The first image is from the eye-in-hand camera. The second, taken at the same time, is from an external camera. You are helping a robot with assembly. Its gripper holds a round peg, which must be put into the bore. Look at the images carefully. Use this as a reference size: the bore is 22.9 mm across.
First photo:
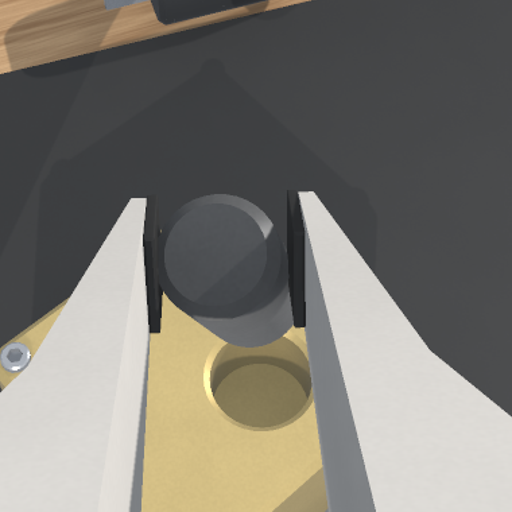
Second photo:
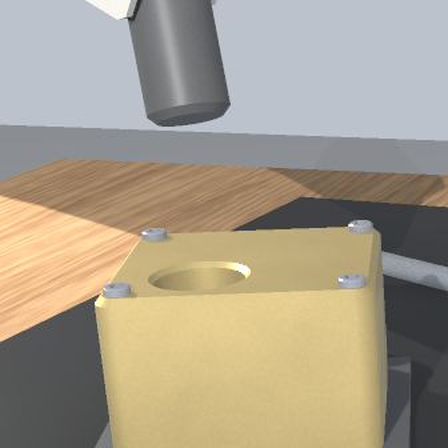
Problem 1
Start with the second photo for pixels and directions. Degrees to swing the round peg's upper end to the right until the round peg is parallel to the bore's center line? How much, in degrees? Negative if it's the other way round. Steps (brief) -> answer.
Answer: Tip at (190, 119)
20 mm back along its center line: (174, 38)
If it were straight, that would be at (182, 36)
The difference has a component of 7.2 px to the left
At about 4.23 px/mm, that's 7.2 / 4.23 = 1.7 mm
Its upper end leans asin(1.7 / 20) = 5° that way, so its tip points to the right
Final answer: 5
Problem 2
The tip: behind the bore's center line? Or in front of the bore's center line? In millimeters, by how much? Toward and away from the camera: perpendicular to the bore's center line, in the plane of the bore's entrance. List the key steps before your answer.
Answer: The second photo: tip at (190, 119), bore at (199, 275)
The first photo: tip at (251, 295), bore at (261, 375)
Let g be the gap along the axis, d the offset away from the second photo's camera, and s the offset to the right in the second photo
s ≈ 1.7 mm
In the second photo it looks 38.1 mm out along the axis: 0.96 g + 0.28 d = 38.1
In the first photo it looks 15.2 mm out along the axis: 0.39 g - 0.73 d + 0.56 s = 15.2
Solving: g = 39.3 mm, d = 1.5 mm
Final answer: Behind, 1.5 mm
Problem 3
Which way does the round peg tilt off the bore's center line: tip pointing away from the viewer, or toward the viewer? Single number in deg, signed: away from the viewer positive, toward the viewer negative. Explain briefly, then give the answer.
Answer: If it were straight, the round peg would be seen about 80° from end-on
It's seen about 99° from end-on
Its upper end leans 99 - 80 = 19° away from the viewer, so its tip points toward the viewer
Final answer: -19
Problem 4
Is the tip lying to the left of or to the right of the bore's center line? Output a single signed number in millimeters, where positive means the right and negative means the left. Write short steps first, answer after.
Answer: Tip at (190, 119), bore at (199, 275)
Gap along the axis ≈ 39.2 mm
Pushed straight in, it lands at (206, 273)
Its miss has a component of 6.8 px to the right
Scale that way ≈ 4.02 px/mm
Offset = 6.8 / 4.02 = 1.7 mm
Final answer: 1.7
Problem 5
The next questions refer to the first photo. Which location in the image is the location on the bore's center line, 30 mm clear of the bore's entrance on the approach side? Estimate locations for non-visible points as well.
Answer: (262, 316)
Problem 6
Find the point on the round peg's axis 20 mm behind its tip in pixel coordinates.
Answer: (236, 278)
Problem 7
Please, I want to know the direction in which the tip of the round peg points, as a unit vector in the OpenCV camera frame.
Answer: [0.15, 0.27, 0.95]
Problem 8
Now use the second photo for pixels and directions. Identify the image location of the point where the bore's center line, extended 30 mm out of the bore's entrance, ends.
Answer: (187, 158)
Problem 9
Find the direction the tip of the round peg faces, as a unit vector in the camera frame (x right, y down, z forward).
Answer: [0.18, 0.98, 0.05]
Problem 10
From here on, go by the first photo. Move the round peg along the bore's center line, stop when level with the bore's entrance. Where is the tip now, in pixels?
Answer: (251, 376)
